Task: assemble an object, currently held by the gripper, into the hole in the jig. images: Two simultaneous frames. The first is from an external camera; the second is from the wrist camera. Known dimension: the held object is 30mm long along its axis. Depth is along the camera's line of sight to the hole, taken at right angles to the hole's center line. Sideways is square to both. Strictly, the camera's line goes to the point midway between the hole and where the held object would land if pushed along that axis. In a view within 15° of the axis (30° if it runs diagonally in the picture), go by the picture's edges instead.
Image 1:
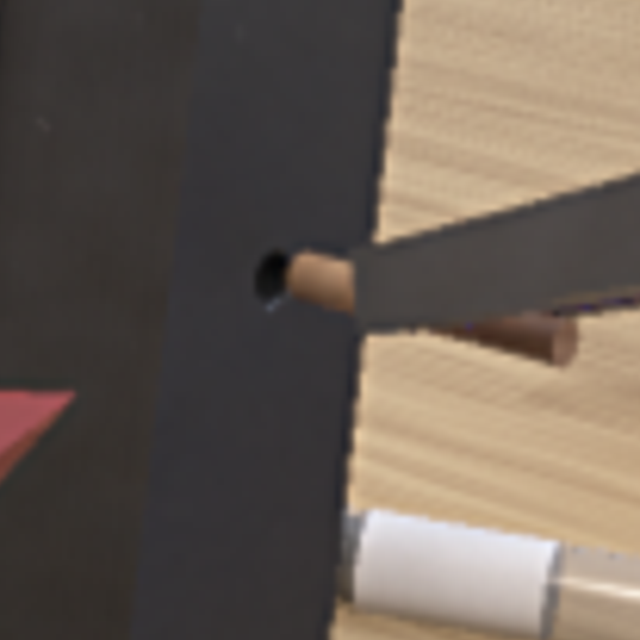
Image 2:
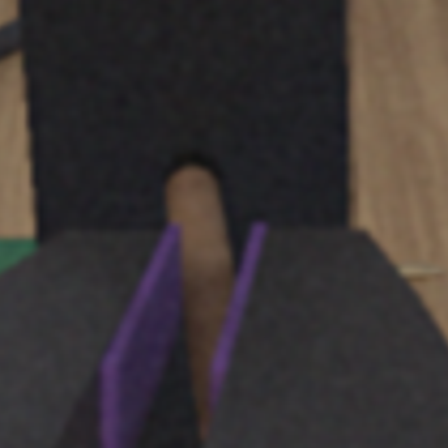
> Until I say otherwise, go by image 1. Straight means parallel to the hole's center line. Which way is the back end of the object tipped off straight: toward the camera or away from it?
The back end is tipped away from the camera.
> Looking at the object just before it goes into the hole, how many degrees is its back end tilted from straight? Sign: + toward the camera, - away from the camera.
-6°
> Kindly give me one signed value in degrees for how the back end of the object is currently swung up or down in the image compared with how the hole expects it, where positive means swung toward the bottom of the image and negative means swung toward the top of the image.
-2°
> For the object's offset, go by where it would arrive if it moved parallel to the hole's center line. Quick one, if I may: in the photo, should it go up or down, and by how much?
Down, 0.9 mm
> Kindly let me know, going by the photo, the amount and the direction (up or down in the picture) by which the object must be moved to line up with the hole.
Down, 0.9 mm
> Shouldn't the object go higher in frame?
No
